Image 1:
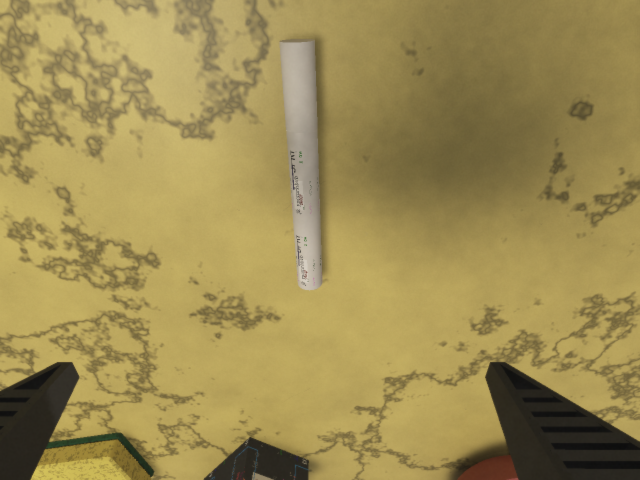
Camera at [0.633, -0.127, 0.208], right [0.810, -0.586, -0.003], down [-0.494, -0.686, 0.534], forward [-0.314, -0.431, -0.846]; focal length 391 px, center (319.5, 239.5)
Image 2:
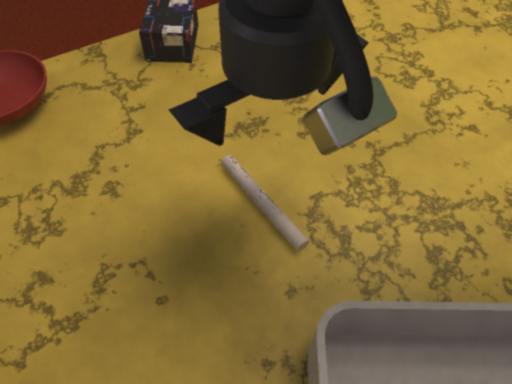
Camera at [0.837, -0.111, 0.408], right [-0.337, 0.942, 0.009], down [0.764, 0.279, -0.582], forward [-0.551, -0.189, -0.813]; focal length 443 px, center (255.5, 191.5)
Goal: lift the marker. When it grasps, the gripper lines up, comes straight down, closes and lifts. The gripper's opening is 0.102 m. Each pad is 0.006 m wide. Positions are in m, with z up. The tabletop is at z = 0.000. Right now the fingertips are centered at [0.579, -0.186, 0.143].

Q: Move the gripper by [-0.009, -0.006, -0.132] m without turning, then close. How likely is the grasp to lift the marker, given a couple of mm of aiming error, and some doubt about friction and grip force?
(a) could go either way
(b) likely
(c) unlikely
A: a
